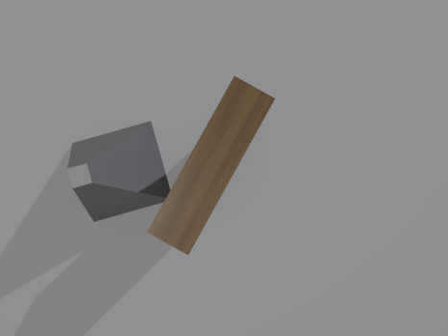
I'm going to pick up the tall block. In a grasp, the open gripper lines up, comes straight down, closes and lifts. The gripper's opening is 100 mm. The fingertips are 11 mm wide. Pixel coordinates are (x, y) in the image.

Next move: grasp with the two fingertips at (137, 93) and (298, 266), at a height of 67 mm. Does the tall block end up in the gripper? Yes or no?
Yes
